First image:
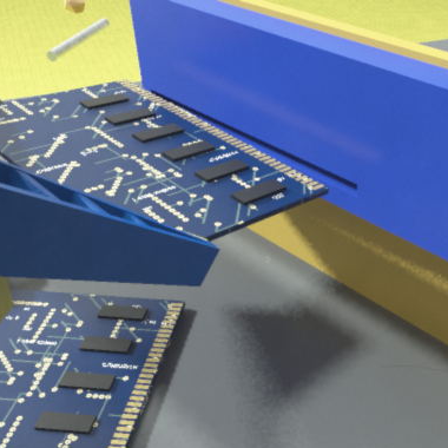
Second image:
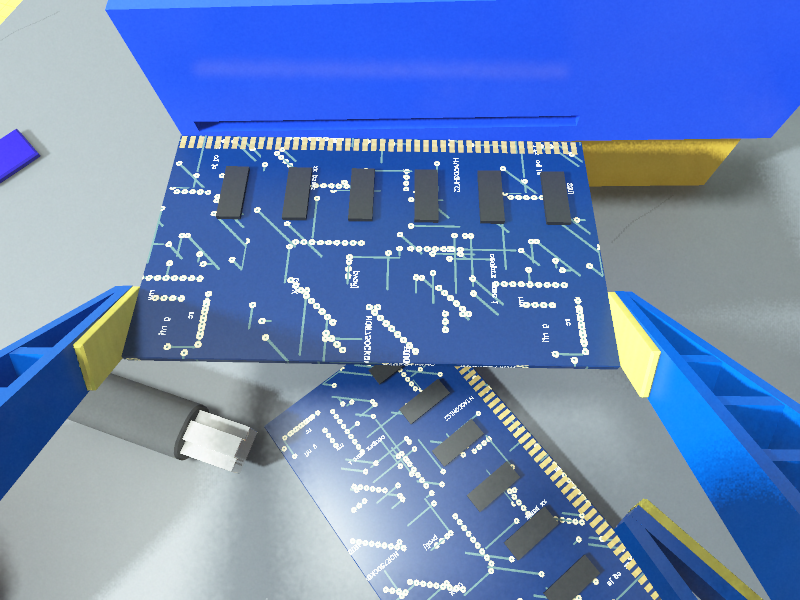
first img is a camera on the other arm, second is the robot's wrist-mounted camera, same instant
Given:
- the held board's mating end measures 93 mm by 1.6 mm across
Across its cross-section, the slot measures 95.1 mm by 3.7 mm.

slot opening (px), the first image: (240, 135)
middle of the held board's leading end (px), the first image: (214, 128)
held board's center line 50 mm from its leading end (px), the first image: (52, 172)
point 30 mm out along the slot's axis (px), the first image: (157, 168)
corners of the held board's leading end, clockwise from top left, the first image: (130, 81), (322, 184), (322, 189), (130, 85)
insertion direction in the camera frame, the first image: [0.70, -0.42, 0.57]
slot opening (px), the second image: (384, 123)
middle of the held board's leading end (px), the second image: (380, 140)
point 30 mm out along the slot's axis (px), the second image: (381, 229)
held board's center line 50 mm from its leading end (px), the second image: (371, 337)
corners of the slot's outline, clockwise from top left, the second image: (195, 121), (578, 115), (574, 126), (200, 131)
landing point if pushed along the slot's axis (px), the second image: (381, 109)
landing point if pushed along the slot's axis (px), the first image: (238, 119)

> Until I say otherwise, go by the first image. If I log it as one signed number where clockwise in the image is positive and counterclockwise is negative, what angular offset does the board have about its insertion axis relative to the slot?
2°

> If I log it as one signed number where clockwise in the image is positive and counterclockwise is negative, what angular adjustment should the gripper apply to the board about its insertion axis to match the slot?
-2°

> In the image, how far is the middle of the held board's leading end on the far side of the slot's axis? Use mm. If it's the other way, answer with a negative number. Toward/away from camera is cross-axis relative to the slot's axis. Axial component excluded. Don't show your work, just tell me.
-2.3

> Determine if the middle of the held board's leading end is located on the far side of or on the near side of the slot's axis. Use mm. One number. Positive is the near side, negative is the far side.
2.3

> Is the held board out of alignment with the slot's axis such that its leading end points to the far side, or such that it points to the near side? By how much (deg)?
far side, 2°

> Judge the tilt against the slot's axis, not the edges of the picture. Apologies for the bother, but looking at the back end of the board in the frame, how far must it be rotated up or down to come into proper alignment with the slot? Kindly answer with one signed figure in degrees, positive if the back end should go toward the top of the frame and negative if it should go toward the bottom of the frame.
-4°

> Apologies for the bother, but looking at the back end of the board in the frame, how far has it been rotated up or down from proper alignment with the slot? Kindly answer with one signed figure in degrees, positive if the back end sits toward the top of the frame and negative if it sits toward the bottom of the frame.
+4°

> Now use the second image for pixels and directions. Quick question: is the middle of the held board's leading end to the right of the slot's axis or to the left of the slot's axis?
left

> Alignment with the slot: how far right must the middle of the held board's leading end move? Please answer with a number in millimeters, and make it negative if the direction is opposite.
0.8
